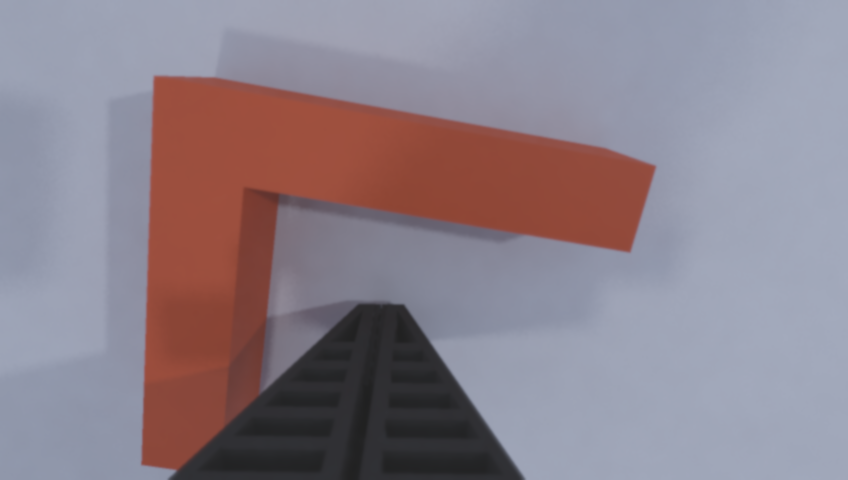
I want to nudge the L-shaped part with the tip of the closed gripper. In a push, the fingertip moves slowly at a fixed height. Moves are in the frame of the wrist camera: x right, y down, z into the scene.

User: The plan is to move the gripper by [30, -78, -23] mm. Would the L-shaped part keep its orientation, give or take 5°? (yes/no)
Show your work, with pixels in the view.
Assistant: The push goes from [381, 328] to [503, 9].
In the view, it goes mostly up.
The center of mass is at [322, 223]. Projected to the push's height, it's at [330, 212].
The push's line passes right of the center of mass.
Pushing up, right of the center of mass, turns it counterclockwise.
Answer: no
